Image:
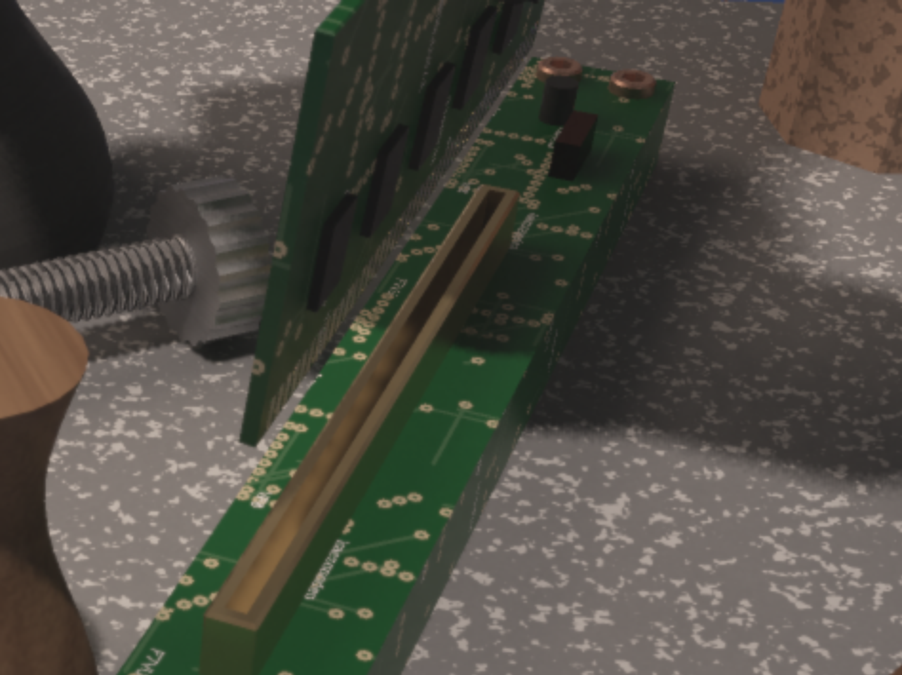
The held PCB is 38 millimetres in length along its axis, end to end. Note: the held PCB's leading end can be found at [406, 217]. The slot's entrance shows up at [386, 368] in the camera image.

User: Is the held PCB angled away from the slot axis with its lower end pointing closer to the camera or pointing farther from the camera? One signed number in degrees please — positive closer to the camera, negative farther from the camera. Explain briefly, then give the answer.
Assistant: If it were straight, the held PCB would be seen about 64° from end-on
It's seen about 60° from end-on
Its tail end leans 64 - 60 = 4° closer to the camera, so its lower end points farther from the camera
So: -4
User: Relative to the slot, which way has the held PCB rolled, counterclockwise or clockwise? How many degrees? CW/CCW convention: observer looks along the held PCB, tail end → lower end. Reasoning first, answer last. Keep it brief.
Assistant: Across its lower end, its midline runs from [399, 215] to [413, 219]
Matched to the slot, that would run from [398, 215] to [413, 219]
So it's rolled about 1° clockwise
So: 1° clockwise
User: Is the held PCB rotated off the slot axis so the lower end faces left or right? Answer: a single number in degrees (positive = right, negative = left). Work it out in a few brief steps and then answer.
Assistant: Lower end at [406, 217]
20 mm back along its center line: [449, 32]
If it were straight, that would be at [434, 25]
The difference has a component of 15.9 px right
At about 10.69 px/mm, that's 15.9 / 10.69 = 1.5 mm
Its tail end leans asin(1.5 / 20) = 4° that way, so its lower end points left
So: -4
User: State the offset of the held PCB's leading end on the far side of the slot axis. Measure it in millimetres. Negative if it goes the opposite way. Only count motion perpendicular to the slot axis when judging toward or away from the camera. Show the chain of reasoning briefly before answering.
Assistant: Lower end at [406, 217], slot at [386, 368]
Gap along the axis ≈ 11.8 mm
Pushed straight in, it lands at [391, 320]
Its miss has a component of 48.8 px farther from the camera
Scale that way ≈ 4.83 px/mm
Offset = 48.8 / 4.83 = 10.1 mm
So: 10.1
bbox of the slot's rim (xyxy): [231, 195, 502, 602]
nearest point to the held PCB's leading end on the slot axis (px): [402, 263]
